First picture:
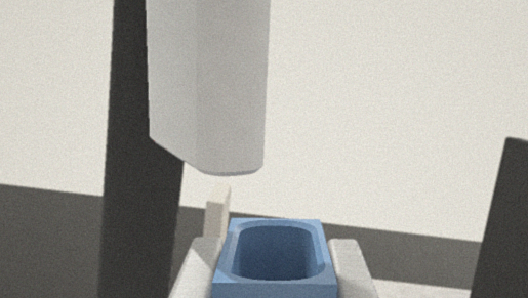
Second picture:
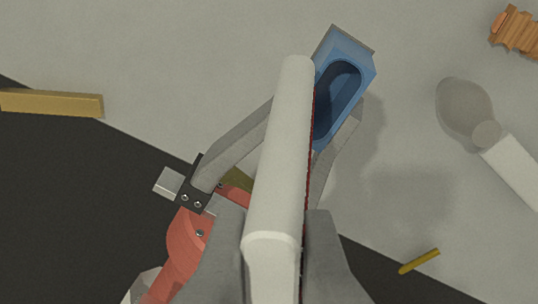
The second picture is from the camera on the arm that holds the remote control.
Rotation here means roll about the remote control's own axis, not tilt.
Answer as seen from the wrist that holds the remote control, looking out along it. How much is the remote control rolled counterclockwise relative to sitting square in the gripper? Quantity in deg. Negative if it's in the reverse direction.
0.4
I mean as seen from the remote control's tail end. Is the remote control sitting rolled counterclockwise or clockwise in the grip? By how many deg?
0.4° counterclockwise
